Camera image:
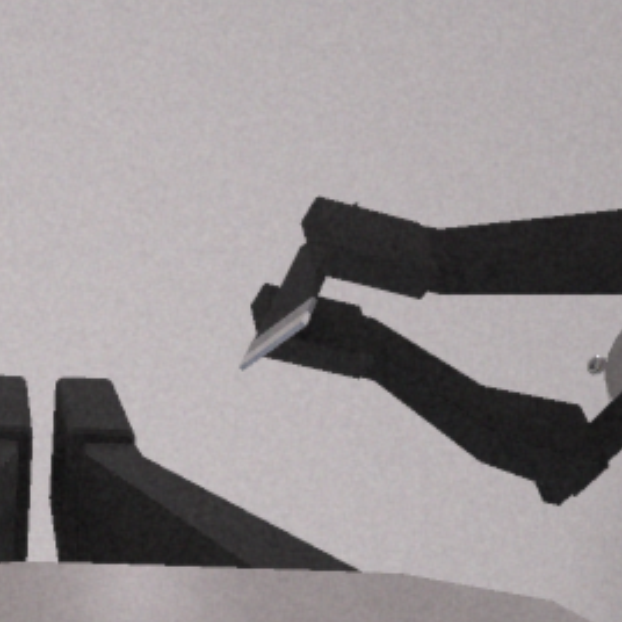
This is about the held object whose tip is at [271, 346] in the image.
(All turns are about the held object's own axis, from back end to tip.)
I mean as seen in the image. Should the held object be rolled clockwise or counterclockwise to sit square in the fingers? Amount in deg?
counterclockwise, 19 degrees

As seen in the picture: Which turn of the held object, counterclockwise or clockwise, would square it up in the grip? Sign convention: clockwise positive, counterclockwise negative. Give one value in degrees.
-19

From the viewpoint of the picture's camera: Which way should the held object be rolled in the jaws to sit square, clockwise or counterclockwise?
counterclockwise

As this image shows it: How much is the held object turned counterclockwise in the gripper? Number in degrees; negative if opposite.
-19
